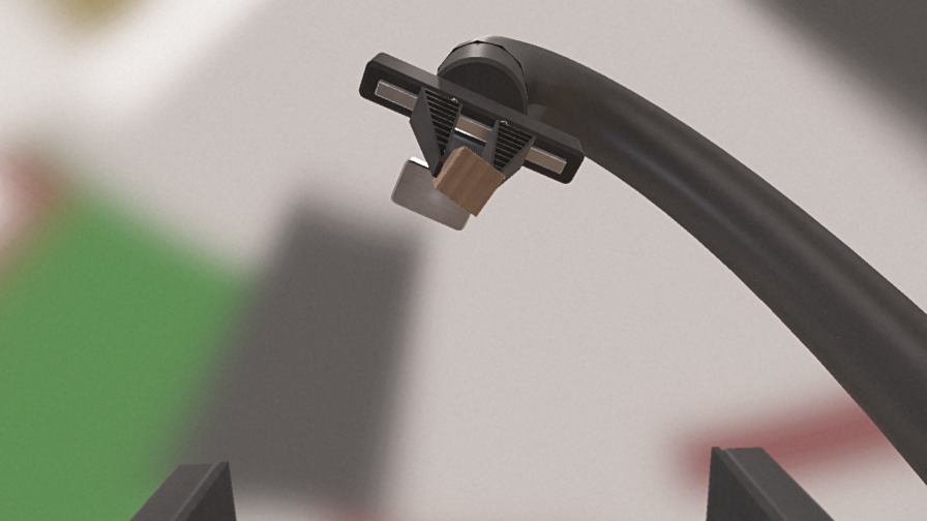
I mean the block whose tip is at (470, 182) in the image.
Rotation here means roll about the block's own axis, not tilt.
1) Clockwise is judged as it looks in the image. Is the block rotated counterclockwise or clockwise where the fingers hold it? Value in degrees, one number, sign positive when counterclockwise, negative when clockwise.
-13
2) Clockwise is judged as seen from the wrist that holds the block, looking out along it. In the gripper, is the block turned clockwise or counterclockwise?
Counterclockwise
